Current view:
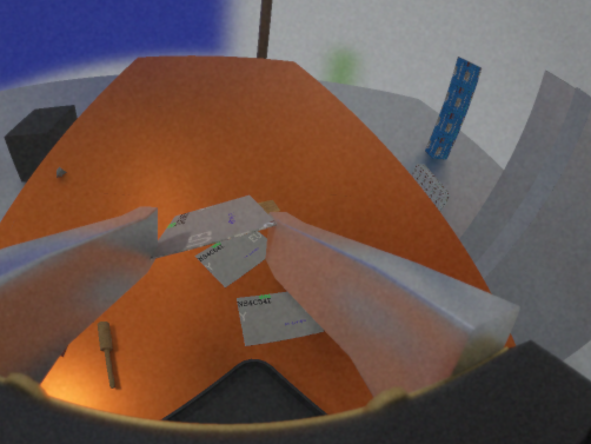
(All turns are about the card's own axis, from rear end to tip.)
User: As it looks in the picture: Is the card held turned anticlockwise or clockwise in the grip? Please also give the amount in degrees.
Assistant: 18° anticlockwise
